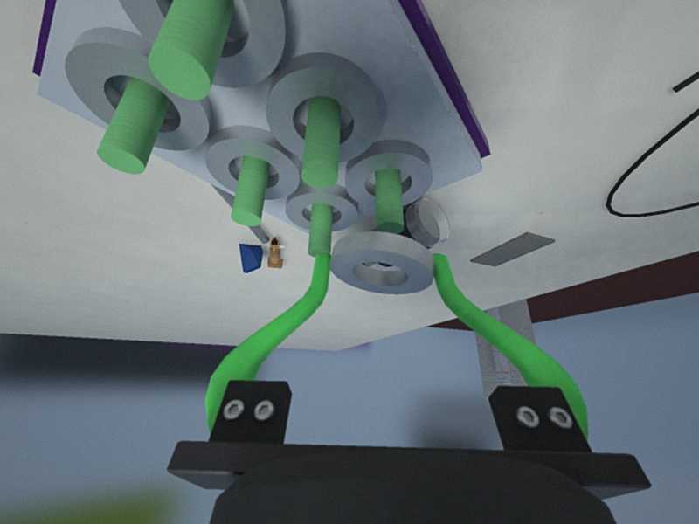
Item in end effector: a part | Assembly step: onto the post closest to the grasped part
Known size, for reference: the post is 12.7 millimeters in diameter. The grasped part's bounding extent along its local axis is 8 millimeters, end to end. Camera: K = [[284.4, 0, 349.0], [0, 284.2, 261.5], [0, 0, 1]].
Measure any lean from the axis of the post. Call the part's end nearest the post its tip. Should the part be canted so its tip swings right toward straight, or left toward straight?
Left
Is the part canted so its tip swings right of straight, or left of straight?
Right
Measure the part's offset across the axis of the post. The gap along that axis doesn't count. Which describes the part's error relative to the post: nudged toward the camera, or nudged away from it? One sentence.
It's nudged toward the camera.
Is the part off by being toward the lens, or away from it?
Toward the lens, 5.0 mm.
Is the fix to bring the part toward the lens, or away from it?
Away from the lens, 5.0 mm.
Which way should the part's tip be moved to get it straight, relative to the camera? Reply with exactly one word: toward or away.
toward
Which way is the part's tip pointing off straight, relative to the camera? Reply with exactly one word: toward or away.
away
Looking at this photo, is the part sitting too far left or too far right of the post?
It's sitting too far left.
